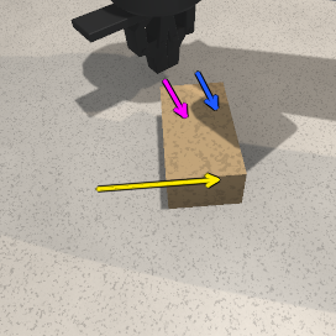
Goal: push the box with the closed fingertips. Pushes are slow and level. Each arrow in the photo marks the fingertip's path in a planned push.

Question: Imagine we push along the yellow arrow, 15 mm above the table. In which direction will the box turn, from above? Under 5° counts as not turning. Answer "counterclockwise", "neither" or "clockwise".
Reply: counterclockwise
